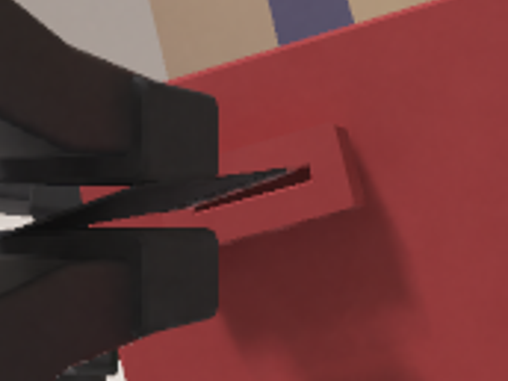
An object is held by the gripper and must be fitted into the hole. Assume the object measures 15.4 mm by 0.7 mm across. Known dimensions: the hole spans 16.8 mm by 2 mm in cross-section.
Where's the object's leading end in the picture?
[242, 187]
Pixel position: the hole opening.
[251, 189]
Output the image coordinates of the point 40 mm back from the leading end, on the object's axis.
[94, 209]
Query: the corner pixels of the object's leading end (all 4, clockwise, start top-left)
[190, 203], [295, 166], [296, 171], [191, 208]
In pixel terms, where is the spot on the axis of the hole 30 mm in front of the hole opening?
[162, 181]
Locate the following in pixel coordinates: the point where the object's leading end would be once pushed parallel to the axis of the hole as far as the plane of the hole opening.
[251, 188]
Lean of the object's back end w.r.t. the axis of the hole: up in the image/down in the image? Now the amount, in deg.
down, 5°
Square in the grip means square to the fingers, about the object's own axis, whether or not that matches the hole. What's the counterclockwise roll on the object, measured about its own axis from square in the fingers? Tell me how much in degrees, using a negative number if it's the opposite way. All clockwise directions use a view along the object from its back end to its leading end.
18
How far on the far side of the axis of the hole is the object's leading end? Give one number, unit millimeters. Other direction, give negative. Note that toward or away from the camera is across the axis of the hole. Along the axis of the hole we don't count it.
0.0
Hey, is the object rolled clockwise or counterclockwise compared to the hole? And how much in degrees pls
counterclockwise, 3°
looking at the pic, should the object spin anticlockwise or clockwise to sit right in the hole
clockwise
